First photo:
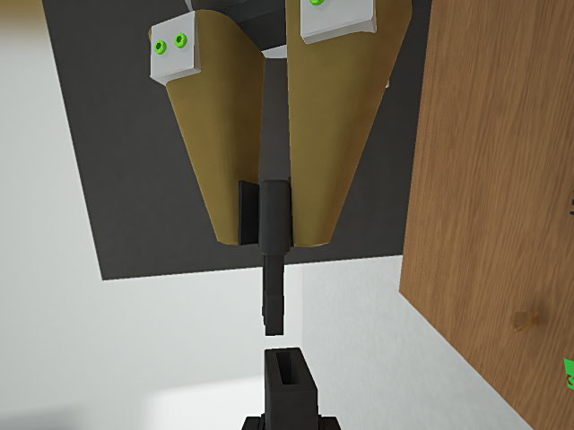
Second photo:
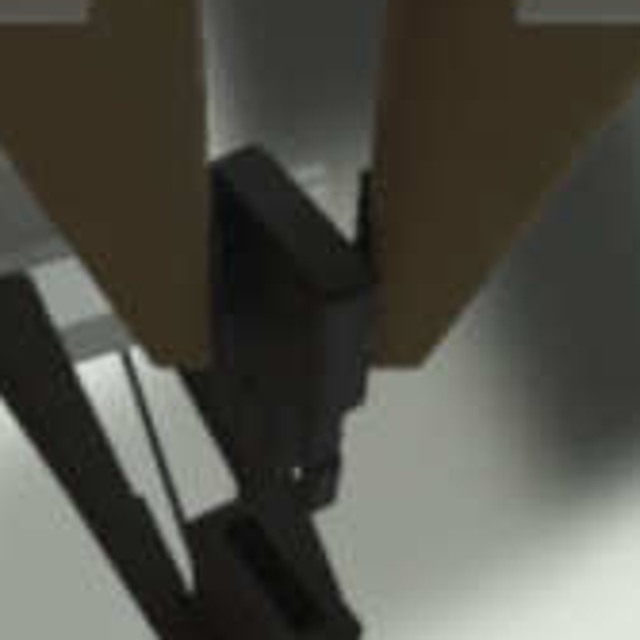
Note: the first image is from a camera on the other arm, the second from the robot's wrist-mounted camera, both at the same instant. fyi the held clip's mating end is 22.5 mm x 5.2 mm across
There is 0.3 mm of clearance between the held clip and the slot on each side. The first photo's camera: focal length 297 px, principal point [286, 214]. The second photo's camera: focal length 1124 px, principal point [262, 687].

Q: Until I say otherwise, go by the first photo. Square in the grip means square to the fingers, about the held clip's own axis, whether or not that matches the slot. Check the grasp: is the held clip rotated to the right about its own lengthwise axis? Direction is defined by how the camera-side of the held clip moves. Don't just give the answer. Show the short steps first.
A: Across its leading end, its midline runs from [263, 324] to [280, 323]
Square in the fingers, that would run from [264, 322] to [279, 324]
So it's rolled about 31° to the right
Final answer: Yes

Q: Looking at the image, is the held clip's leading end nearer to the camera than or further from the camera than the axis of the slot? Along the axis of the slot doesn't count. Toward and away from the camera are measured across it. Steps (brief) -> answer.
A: The first photo: leading end at [271, 323], slot at [287, 366]
The second photo: leading end at [284, 461], slot at [273, 573]
Let g be the gap along the axis, d the offset away from the first photo's camera, and s the offset to the right in the first photo
s ≈ -4.8 mm
In the first photo it looks 11.7 mm out along the axis: 0.91 g + 0.41 d + 0.01 s = 11.7
In the second photo it looks 16.1 mm out along the axis: 0.54 g - 0.74 d - 0.39 s = 16.1
Solving: g = 16.2 mm, d = -7.4 mm
Final answer: Nearer
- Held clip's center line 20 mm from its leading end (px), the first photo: [272, 258]
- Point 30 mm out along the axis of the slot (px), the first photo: [286, 275]
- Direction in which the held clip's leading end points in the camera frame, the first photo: [0.00, 1.00, -0.04]
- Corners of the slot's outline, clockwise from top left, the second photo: [219, 527], [250, 512], [329, 620], [297, 637]
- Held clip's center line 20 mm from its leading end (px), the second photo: [286, 362]
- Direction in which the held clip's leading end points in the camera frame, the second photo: [0.00, 0.45, 0.89]
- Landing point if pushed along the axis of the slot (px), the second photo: [280, 526]
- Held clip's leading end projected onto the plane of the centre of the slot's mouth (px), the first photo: [272, 377]
